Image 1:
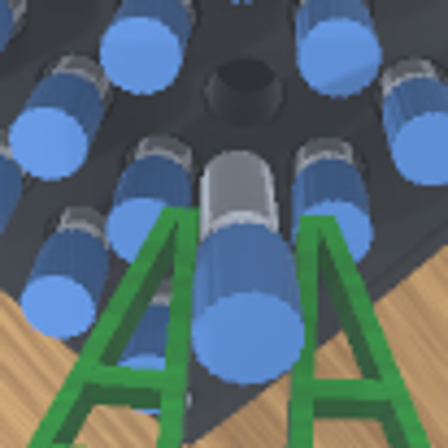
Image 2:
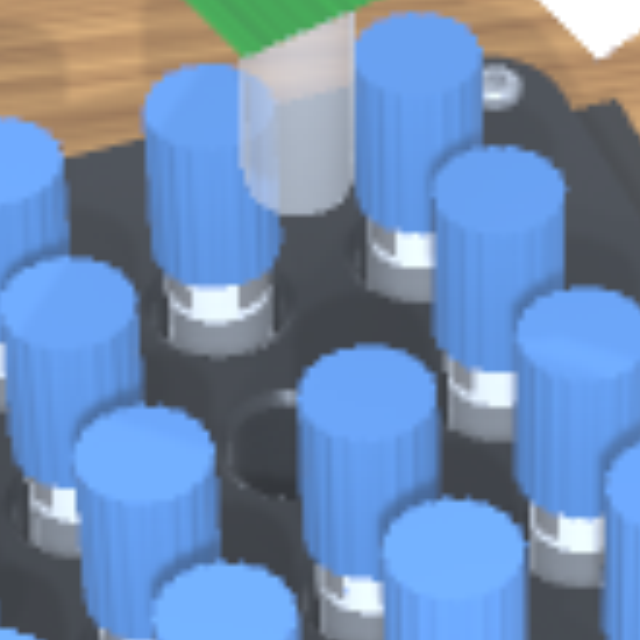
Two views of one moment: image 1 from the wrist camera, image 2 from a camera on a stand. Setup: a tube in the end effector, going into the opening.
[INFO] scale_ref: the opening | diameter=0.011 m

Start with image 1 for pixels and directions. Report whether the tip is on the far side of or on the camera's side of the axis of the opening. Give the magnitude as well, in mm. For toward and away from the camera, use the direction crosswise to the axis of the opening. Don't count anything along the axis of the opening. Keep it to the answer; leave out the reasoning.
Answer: 1.3 mm to the far side
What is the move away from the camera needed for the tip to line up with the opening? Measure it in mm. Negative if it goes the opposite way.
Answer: -1.3
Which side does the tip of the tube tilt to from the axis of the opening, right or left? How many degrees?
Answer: 3.7 degrees left
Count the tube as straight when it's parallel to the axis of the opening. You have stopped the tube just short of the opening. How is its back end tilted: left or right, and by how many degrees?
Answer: Right, 3.7°
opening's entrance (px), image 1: (244, 94)
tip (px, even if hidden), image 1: (237, 178)
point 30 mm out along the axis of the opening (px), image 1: (237, 174)
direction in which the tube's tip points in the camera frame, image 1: [0.00, -0.20, 0.98]
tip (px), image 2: (298, 184)
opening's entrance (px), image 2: (293, 443)
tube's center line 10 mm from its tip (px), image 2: (298, 80)
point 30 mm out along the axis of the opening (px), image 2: (282, 163)
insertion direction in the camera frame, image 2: [-0.03, 0.70, 0.71]
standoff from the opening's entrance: 28.4 mm
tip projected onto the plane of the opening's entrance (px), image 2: (308, 448)
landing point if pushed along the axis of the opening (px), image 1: (243, 102)
